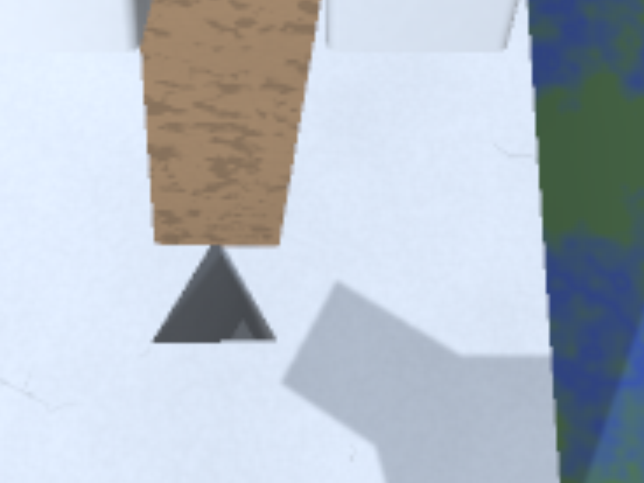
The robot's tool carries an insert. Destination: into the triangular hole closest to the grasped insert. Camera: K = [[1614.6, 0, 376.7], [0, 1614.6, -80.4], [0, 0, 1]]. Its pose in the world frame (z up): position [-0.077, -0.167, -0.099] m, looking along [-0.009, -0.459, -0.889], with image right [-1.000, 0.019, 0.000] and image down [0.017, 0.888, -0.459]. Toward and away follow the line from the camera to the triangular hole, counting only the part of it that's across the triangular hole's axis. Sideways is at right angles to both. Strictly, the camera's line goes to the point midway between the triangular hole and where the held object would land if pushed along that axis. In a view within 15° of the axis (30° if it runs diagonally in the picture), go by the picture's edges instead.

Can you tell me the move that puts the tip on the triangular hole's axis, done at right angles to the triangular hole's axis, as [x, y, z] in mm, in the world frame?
[1.9, 3.6, 0.0]
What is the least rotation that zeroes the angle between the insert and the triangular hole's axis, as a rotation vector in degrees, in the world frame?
[0, 6, 0]
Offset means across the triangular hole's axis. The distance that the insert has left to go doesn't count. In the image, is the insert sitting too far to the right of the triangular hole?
Yes
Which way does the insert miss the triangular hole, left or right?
right
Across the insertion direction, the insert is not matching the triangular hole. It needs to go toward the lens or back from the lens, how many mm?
Toward the lens, 2.8 mm.
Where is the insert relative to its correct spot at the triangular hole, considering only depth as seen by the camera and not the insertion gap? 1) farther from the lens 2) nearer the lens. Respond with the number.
1
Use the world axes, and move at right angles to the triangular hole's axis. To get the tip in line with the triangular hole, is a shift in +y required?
Yes
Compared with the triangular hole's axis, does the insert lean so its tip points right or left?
Left
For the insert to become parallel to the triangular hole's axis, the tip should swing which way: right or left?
Right
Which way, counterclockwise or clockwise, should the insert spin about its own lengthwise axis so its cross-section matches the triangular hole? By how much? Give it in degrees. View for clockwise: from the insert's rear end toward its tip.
Counterclockwise, 1°
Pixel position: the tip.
[218, 212]
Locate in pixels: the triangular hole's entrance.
[215, 305]
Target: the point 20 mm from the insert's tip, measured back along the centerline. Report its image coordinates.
[222, 135]
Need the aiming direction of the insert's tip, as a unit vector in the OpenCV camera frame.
[-0.10, 0.46, 0.88]
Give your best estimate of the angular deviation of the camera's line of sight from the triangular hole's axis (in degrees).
15°
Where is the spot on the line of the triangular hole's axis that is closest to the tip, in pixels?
[195, 251]
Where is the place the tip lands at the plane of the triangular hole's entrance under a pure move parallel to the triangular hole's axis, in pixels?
[235, 269]
